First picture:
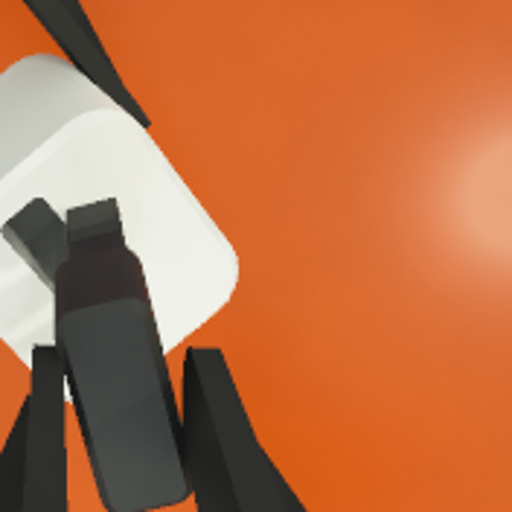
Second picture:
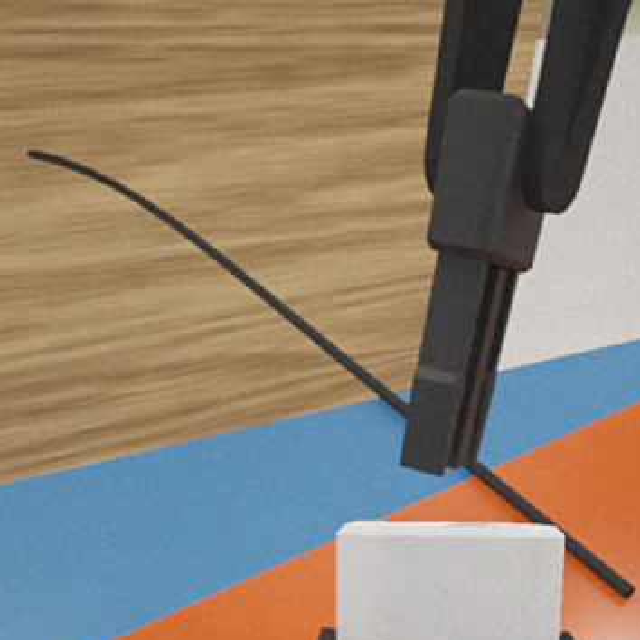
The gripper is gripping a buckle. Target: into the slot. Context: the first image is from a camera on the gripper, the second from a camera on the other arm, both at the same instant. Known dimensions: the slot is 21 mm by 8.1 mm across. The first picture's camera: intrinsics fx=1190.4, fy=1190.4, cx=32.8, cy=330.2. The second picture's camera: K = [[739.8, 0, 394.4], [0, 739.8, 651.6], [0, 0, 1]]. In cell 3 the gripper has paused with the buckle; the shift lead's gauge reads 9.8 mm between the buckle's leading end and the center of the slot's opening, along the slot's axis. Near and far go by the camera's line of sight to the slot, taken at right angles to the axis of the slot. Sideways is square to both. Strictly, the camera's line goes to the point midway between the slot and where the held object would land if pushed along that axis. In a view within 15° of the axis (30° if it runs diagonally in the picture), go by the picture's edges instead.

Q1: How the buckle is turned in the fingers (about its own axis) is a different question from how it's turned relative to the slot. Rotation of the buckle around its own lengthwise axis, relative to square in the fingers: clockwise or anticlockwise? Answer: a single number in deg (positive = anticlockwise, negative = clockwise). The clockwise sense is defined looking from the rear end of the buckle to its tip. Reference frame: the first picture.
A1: 16
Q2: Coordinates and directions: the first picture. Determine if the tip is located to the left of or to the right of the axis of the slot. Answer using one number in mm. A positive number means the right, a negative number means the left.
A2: 4.9
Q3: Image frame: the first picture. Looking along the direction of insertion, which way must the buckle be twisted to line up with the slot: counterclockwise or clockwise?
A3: counterclockwise
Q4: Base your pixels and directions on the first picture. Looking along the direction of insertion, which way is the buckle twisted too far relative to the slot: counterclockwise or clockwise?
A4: clockwise
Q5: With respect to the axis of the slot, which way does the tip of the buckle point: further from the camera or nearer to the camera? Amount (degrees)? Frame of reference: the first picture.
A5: 15° further
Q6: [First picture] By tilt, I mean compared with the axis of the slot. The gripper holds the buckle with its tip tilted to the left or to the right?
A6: The tip is tilted to the right.
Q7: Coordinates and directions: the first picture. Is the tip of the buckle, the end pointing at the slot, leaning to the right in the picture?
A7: Yes
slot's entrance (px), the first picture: (60, 260)
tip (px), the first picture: (106, 263)
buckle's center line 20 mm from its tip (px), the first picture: (113, 316)
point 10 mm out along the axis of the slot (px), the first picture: (81, 289)
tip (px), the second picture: (439, 464)
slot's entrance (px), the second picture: (467, 525)
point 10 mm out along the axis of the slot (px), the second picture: (469, 463)
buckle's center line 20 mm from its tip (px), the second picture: (466, 333)
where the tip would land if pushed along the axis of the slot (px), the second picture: (438, 524)
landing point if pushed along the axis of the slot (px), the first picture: (84, 236)
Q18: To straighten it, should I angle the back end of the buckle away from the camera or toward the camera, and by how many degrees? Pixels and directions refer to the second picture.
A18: Away from the camera, 15 degrees
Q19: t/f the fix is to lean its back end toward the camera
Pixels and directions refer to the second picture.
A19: false
